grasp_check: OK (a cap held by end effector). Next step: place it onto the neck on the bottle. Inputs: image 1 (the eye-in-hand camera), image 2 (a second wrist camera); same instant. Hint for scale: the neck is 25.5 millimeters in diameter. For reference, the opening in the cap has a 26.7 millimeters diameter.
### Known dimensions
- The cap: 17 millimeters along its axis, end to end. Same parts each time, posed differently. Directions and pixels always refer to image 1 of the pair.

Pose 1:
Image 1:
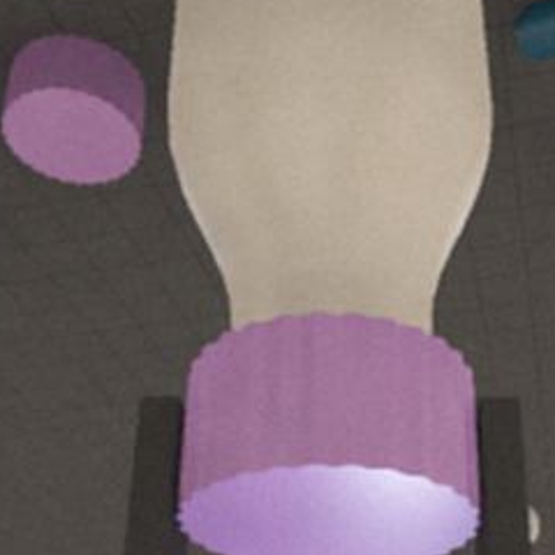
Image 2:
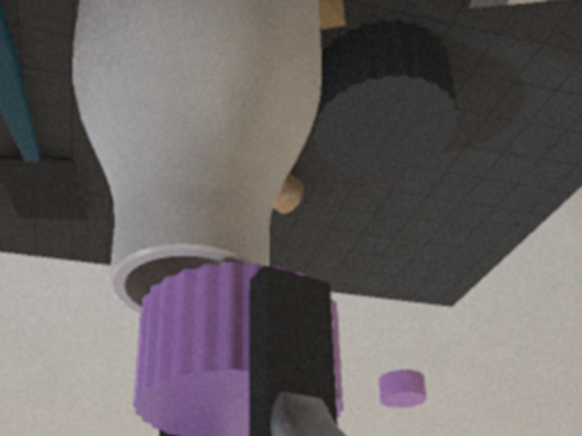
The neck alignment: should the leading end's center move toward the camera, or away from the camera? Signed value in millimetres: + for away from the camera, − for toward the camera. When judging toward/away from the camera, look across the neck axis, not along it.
+8.9
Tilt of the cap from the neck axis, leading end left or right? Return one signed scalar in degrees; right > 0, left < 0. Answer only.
+1
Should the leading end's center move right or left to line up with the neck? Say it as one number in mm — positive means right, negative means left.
+0.1

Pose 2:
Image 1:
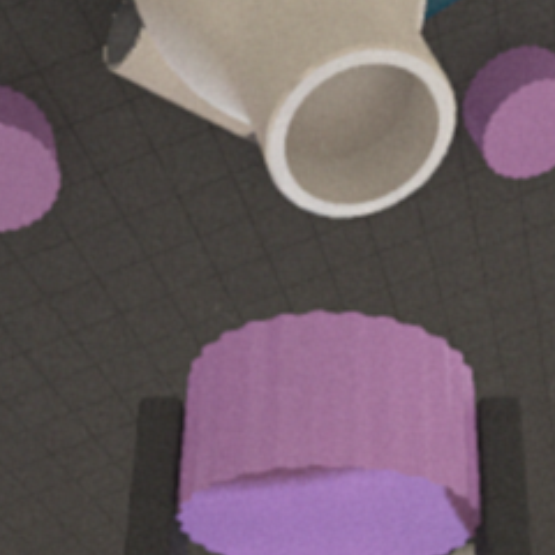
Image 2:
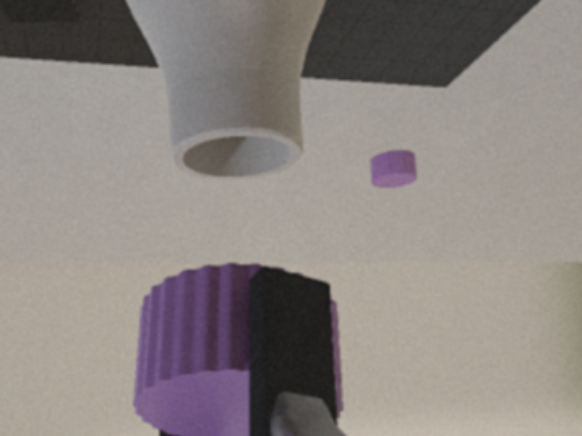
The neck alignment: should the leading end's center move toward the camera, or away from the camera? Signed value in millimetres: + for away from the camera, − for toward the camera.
-4.2
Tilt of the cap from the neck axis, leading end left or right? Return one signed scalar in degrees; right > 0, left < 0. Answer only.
+19
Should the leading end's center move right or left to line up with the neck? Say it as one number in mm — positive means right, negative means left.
+15.3

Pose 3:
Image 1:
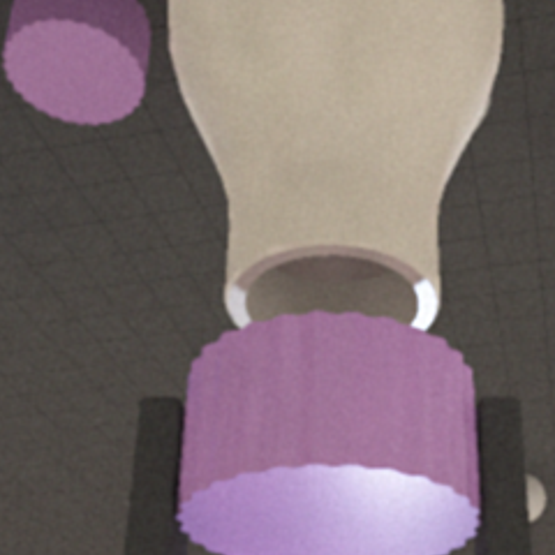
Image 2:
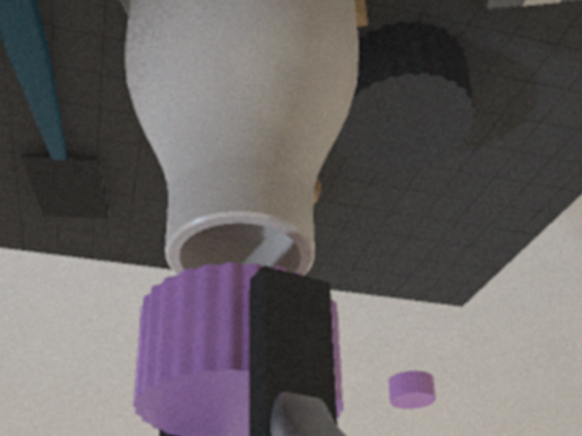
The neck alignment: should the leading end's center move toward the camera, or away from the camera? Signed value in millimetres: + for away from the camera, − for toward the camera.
0.0
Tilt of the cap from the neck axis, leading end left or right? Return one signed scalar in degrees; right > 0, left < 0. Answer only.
0
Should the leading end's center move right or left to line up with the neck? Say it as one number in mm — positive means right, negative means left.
0.0

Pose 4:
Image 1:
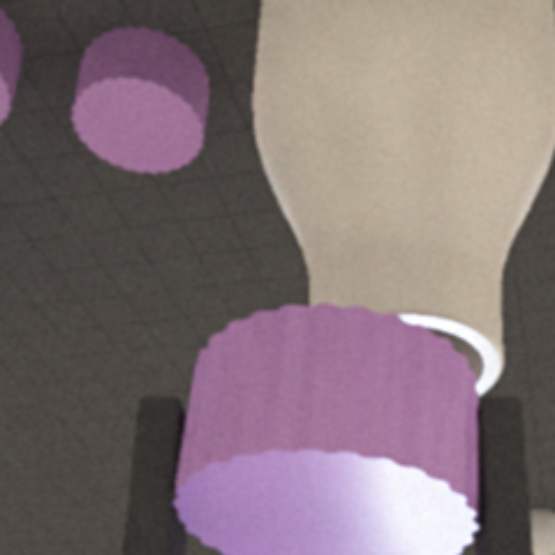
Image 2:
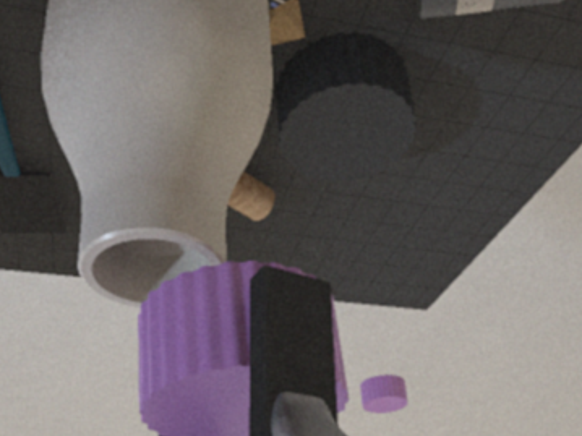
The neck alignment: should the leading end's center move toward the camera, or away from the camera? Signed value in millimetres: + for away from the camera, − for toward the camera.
+12.0
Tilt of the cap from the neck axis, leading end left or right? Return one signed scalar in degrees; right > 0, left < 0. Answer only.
+2
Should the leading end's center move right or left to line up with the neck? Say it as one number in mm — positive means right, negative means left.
+8.2

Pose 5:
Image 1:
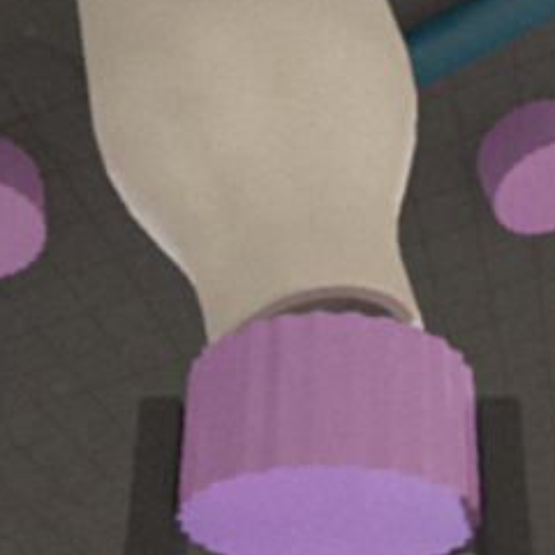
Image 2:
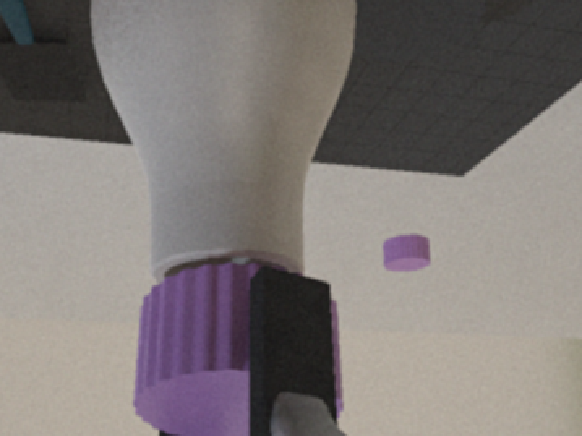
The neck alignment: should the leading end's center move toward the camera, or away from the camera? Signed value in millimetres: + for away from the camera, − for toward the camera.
+2.1
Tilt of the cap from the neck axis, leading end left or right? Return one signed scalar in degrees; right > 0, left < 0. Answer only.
+14

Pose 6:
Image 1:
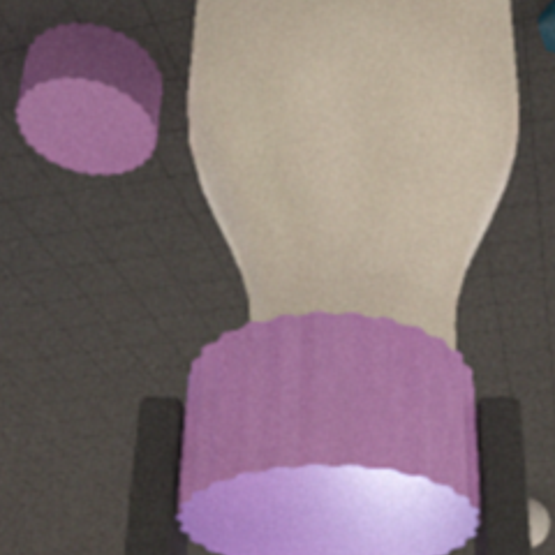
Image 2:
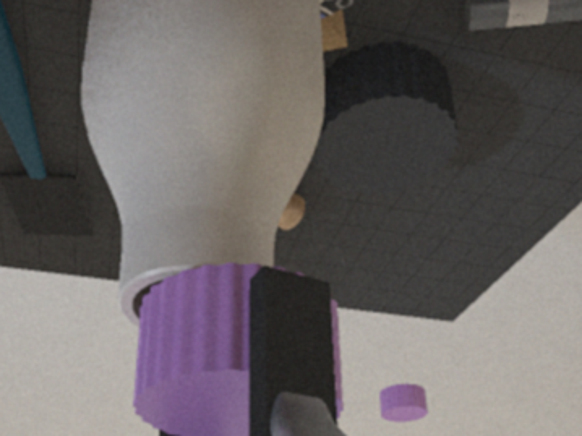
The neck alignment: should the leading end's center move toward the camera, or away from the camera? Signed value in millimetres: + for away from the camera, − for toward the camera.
+6.7
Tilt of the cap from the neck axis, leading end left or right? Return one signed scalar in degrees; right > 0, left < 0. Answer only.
0
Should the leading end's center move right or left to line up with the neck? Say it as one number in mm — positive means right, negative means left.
+2.5
